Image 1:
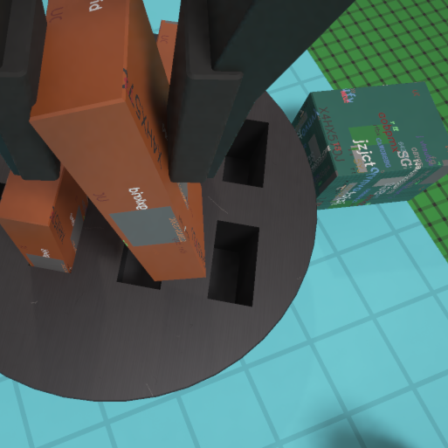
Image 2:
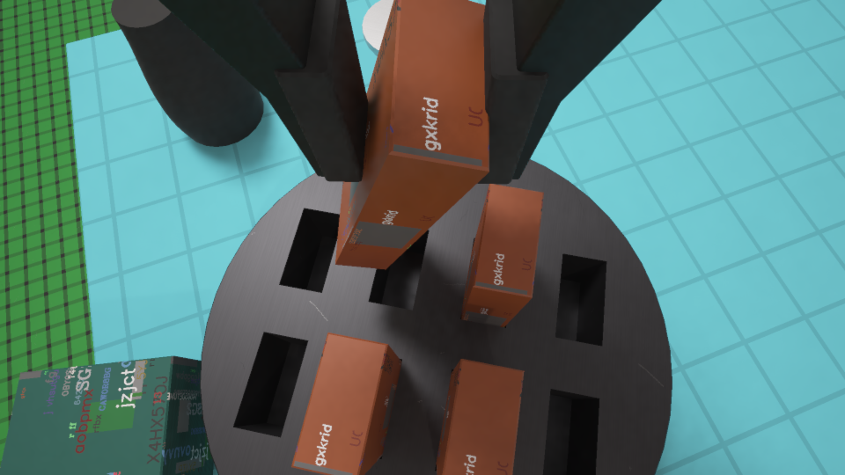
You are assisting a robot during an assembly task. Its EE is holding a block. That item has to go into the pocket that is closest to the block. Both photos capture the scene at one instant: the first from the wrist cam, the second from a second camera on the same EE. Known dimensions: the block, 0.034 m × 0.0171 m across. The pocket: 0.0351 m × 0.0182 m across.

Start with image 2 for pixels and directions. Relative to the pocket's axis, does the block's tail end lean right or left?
Right

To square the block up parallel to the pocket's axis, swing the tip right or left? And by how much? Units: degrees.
Right, 15°

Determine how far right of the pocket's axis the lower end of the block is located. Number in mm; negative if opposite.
-8

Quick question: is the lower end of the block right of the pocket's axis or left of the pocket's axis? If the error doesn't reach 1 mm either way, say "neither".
Left

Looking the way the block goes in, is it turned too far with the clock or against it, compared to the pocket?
Against it

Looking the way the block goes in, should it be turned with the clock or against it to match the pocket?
With it

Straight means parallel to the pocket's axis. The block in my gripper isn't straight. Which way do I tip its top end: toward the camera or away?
Away from the camera.

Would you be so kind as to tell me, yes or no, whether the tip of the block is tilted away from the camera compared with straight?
Yes

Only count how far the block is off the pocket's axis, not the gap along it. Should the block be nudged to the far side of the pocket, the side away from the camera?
No

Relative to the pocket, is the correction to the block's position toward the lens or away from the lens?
Toward the lens
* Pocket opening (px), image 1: (145, 246)
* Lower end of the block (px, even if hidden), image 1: (179, 233)
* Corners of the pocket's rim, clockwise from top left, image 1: (132, 205), (173, 212), (160, 289), (116, 281)
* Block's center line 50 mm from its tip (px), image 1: (137, 149)
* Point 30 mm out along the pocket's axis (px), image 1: (148, 218)
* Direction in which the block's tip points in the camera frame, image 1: [0.31, 0.41, 0.86]
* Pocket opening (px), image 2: (399, 264)
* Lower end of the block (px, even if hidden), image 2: (364, 219)
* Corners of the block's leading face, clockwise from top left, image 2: (344, 173), (389, 179), (384, 268), (336, 263)
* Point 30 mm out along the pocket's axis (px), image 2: (393, 239)
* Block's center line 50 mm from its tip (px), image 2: (397, 158)
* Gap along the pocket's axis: 32 mm
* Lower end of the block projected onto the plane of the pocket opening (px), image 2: (375, 249)
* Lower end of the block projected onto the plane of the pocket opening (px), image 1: (170, 260)

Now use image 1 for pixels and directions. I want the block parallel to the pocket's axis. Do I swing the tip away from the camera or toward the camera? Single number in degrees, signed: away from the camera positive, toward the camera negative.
1
